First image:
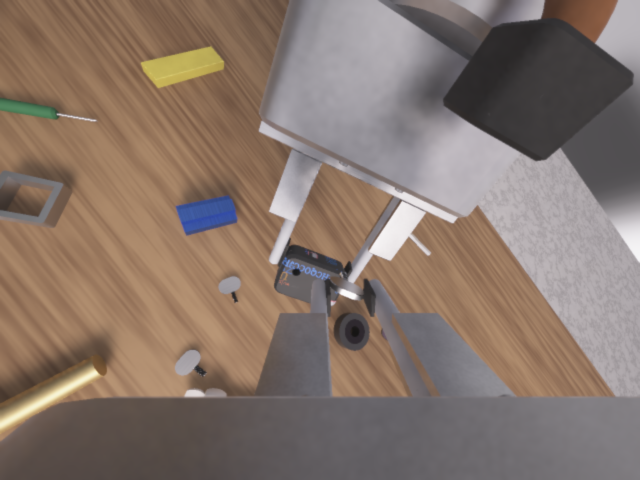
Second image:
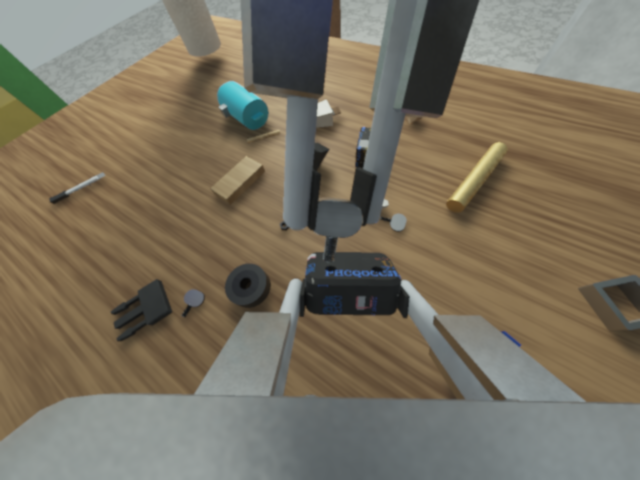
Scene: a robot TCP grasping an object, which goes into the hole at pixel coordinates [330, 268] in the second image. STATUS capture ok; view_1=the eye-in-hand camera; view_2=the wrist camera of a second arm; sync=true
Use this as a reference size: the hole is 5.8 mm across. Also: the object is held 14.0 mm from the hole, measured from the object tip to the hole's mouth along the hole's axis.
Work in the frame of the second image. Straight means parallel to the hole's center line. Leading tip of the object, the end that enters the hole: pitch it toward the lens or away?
Toward the lens
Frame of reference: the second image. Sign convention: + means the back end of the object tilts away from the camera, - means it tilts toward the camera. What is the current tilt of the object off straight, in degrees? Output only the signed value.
-5.0
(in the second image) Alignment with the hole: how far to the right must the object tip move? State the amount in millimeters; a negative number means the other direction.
1.2
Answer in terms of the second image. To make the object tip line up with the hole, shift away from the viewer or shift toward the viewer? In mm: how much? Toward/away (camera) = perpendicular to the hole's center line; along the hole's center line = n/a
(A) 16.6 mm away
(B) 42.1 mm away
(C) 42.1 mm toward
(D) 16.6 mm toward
A
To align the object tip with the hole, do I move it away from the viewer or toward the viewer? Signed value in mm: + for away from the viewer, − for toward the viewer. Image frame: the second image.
16.6
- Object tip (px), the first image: (342, 274)
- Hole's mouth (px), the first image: (327, 283)
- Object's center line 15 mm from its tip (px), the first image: (345, 284)
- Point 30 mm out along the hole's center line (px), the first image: (332, 310)
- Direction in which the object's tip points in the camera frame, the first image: [0.00, -0.23, 0.97]
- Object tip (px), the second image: (328, 259)
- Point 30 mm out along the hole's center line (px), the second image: (332, 212)
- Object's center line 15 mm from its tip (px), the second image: (333, 227)
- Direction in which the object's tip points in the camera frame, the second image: [-0.11, 0.88, 0.47]
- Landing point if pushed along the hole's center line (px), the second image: (328, 287)
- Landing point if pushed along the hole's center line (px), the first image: (339, 264)
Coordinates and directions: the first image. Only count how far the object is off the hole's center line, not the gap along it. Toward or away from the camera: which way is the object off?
Toward the camera
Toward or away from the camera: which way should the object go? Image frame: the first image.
Away from the camera
